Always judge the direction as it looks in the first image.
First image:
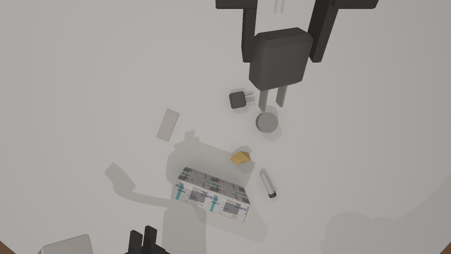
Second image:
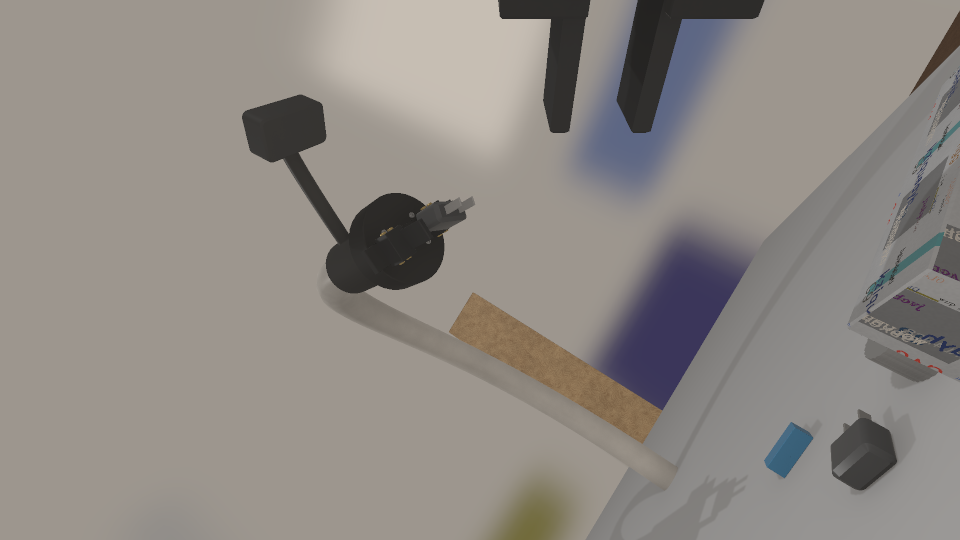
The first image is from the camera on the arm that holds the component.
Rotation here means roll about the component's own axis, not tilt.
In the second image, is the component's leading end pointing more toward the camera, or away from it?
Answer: Toward
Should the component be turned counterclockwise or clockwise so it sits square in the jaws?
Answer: Clockwise
